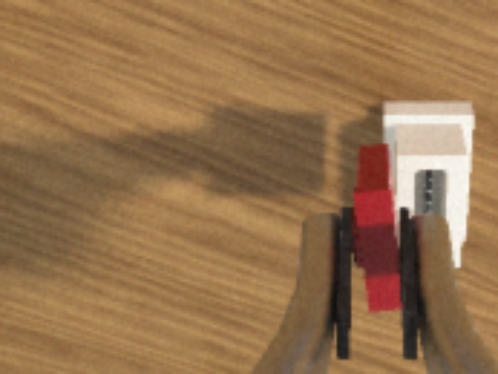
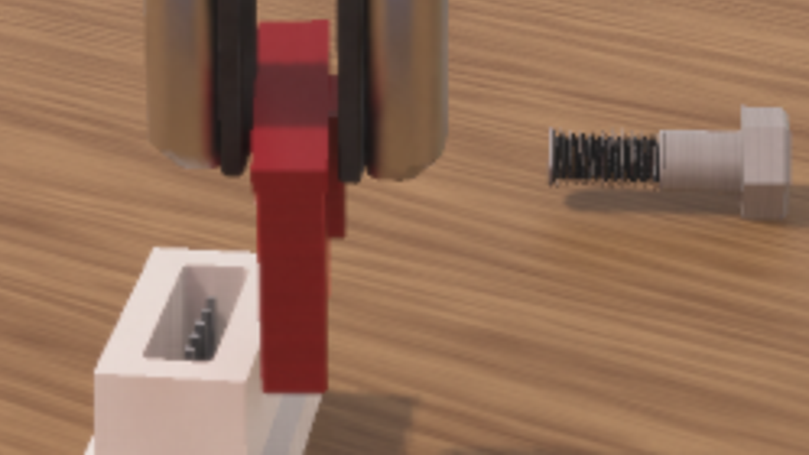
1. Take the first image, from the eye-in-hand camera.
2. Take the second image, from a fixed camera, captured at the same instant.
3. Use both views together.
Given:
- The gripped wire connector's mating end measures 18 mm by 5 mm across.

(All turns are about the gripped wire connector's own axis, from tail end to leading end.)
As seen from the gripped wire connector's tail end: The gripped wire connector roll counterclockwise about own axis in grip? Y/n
yes
